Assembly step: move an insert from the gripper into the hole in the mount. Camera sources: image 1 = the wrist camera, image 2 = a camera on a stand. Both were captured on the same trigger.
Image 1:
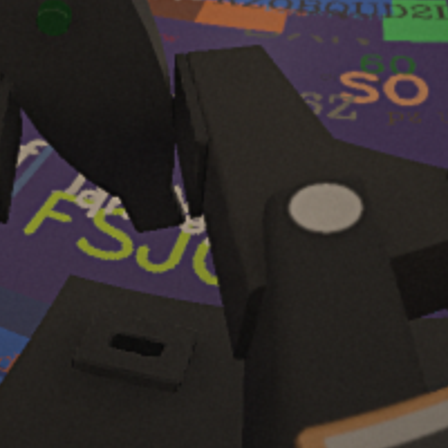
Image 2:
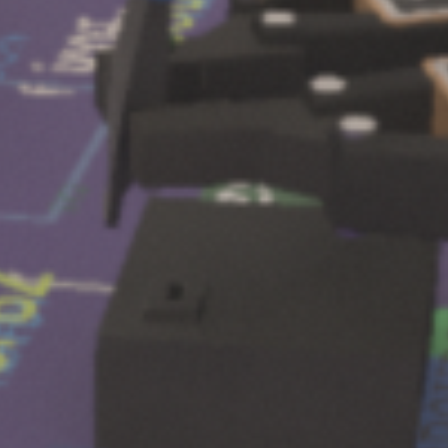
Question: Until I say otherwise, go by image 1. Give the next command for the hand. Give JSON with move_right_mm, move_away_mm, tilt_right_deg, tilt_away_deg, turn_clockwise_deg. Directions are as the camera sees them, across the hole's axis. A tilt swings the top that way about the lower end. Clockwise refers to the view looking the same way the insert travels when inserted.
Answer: {"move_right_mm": -1.0, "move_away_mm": -10.4, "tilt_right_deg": 18, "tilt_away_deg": 7, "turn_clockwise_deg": 16}

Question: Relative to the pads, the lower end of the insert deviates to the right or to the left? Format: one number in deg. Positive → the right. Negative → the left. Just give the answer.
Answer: 17

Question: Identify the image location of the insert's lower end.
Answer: [161, 223]

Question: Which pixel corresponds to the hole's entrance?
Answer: [136, 344]

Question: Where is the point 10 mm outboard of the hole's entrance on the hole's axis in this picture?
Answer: [142, 301]

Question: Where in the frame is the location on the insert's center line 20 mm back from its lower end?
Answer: [108, 112]

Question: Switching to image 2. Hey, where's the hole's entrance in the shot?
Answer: [175, 291]

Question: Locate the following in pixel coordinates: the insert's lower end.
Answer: [109, 216]

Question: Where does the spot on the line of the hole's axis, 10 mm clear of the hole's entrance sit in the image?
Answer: [177, 233]

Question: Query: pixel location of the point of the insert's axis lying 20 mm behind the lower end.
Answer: [129, 118]

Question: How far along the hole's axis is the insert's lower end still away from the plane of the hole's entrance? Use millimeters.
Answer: 12.9 mm

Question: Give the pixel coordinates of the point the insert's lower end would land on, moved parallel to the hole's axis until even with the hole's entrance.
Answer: [108, 289]

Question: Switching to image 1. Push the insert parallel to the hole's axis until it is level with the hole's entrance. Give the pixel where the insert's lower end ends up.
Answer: [153, 283]

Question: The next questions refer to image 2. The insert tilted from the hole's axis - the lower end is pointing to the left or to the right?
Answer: Left

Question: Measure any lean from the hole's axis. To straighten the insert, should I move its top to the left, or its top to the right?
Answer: Top to the left
